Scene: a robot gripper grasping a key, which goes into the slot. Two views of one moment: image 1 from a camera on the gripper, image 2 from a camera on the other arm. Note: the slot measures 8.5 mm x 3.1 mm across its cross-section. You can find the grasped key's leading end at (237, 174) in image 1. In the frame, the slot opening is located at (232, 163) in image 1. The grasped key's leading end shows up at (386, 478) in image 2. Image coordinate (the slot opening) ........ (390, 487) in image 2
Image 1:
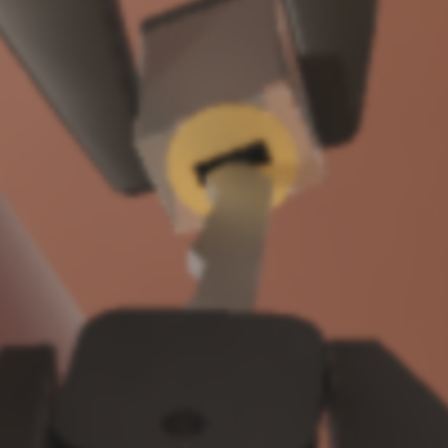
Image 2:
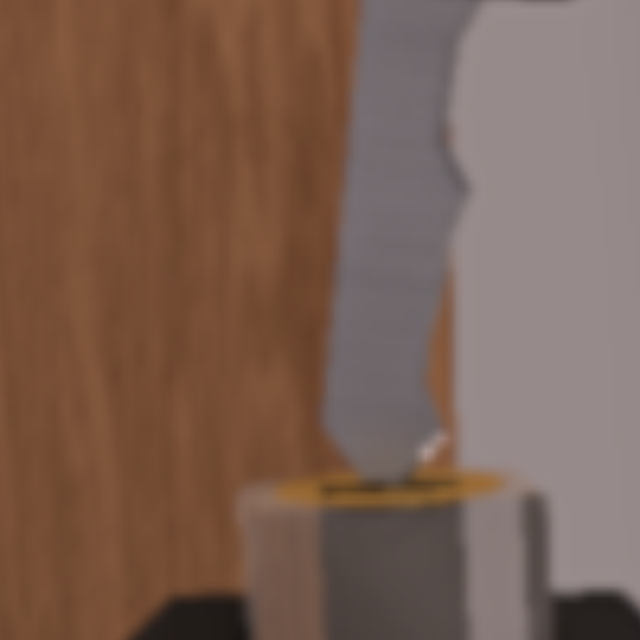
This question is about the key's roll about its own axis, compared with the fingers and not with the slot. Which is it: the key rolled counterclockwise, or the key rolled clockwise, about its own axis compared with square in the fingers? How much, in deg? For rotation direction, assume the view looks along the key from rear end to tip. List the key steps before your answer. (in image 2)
Across its tip, its midline runs from (367, 476) to (405, 481)
Square in the fingers, that would run from (367, 476) to (405, 481)
So it's rolled about 0°
=> 0°
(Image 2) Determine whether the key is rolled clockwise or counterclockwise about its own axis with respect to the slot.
Clockwise
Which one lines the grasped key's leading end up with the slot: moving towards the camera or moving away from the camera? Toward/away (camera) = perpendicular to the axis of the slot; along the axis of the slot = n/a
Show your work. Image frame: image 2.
Image 2: tip at (386, 478), slot at (390, 487)
Image 1: tip at (237, 174), slot at (232, 163)
Let g be the gap along the axis, d the offset away from image 2's camera, and s the offset to the right in image 2
s ≈ -0.2 mm
In image 2 it looks 0.6 mm out along the axis: 0.99 g + 0.15 d = 0.6
In image 1 it looks 1.3 mm out along the axis: 0.44 g + 0.88 d + 0.18 s = 1.3
Solving: g = 0.4 mm, d = 1.3 mm
=> Towards
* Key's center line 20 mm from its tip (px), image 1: (218, 270)
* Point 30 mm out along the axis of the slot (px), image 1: (244, 304)
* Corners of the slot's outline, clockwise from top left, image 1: (190, 165), (264, 137), (274, 161), (201, 189)
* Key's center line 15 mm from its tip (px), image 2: (409, 234)
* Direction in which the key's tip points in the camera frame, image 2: [-0.10, 0.99, 0.07]
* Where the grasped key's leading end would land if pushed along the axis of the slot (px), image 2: (386, 484)
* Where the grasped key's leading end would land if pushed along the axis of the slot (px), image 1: (237, 173)
